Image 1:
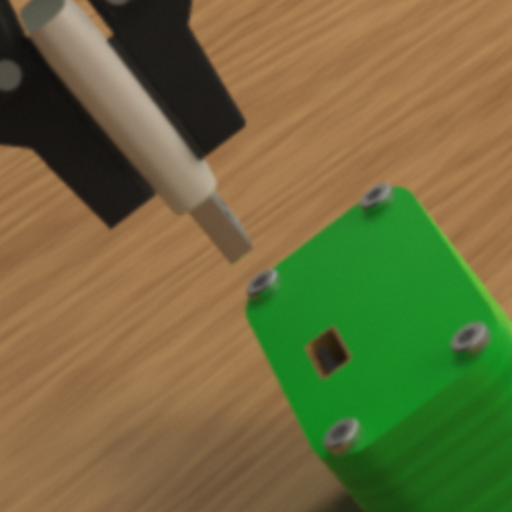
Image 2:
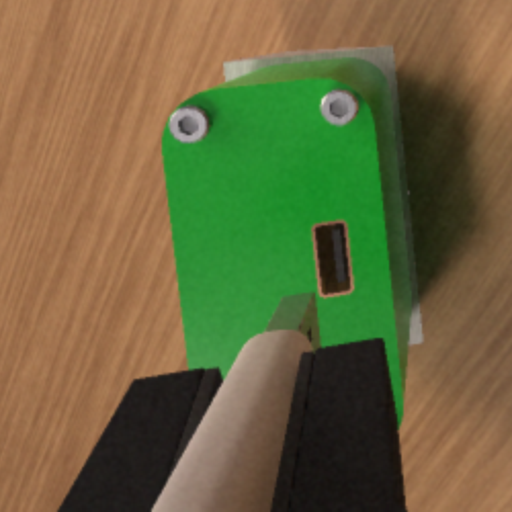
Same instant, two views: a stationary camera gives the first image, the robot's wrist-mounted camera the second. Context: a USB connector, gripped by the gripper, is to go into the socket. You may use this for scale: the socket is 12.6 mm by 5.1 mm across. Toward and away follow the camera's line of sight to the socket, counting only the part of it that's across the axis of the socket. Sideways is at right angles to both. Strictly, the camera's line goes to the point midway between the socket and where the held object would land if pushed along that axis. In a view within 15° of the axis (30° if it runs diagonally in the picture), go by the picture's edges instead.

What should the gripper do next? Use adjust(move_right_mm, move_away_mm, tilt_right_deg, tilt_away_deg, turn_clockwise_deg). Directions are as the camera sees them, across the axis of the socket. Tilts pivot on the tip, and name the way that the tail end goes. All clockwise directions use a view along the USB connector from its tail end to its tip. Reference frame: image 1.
adjust(0.2, 0.1, 0, 0, 0)
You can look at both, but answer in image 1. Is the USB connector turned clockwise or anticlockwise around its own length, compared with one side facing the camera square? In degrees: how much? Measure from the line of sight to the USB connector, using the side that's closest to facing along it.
Clockwise, 5.0°
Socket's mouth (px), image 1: (328, 352)
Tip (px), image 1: (235, 242)
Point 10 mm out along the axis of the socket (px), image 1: (293, 310)
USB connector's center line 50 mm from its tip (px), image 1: (42, 8)
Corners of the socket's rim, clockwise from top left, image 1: (307, 346), (331, 327), (349, 359), (324, 378)
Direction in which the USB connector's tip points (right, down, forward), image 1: [0.55, 0.67, 0.50]
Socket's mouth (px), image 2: (332, 258)
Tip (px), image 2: (303, 335)
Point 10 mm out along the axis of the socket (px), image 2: (322, 284)
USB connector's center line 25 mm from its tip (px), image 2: (248, 472)
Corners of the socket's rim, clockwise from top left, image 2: (314, 226), (343, 222), (351, 290), (321, 295)
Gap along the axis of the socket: 25.8 mm
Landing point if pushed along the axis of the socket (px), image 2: (334, 257)
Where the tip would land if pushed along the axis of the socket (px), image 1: (327, 353)
